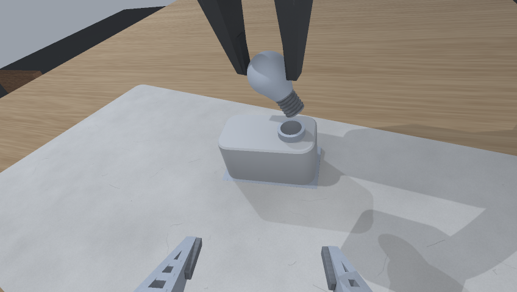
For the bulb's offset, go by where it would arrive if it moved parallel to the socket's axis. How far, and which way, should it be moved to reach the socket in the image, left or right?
4 mm left

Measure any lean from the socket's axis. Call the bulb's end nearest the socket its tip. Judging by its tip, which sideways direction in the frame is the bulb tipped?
Right

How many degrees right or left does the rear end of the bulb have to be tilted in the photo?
28° right.

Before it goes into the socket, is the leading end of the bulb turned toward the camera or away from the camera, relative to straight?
toward
